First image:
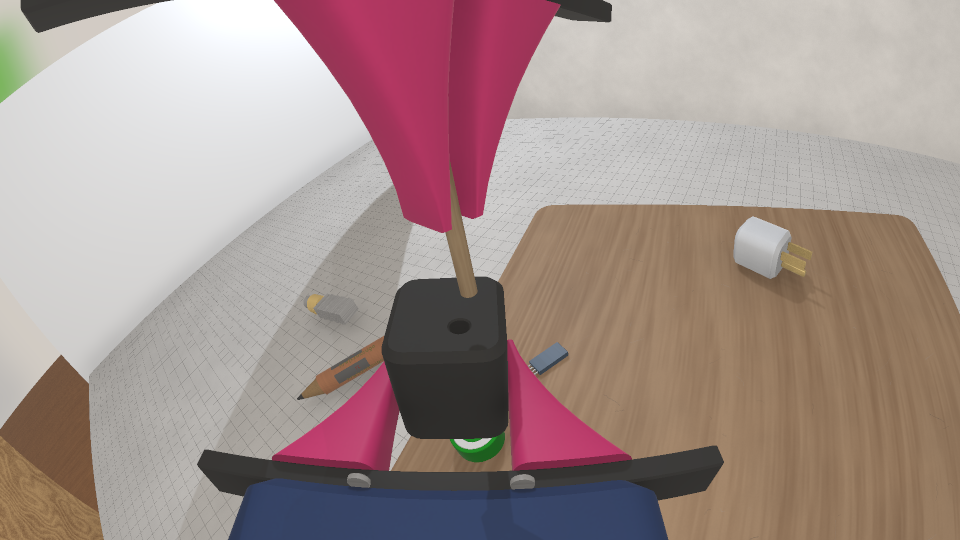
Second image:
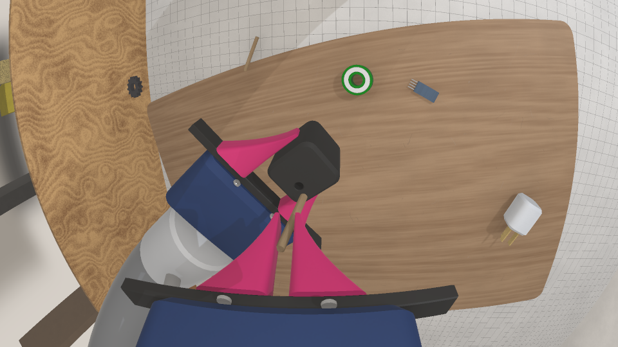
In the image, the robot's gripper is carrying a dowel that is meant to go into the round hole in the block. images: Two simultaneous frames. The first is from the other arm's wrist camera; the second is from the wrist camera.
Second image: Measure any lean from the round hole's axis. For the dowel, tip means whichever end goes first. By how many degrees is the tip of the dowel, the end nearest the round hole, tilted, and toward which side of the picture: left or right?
8° to the right
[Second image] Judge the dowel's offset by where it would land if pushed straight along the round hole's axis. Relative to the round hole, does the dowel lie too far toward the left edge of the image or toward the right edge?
It lies too far toward the right edge.
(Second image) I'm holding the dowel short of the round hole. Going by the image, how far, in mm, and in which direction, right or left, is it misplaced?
4 mm, right
